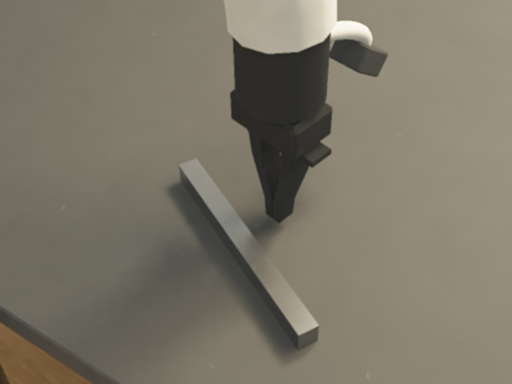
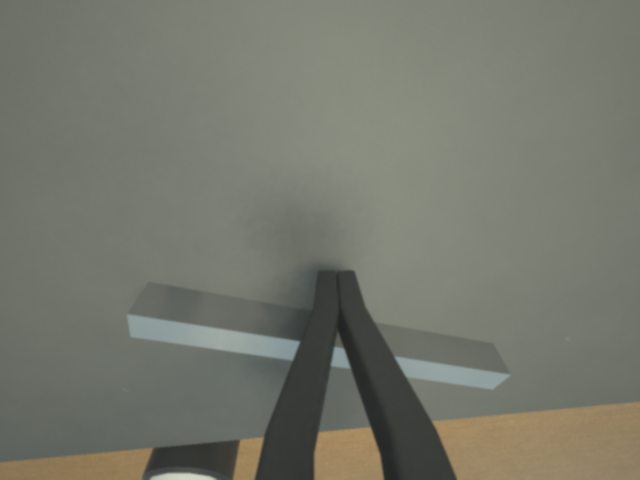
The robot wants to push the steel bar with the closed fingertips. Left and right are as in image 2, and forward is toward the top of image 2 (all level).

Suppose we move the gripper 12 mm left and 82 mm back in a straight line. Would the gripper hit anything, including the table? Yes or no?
Yes
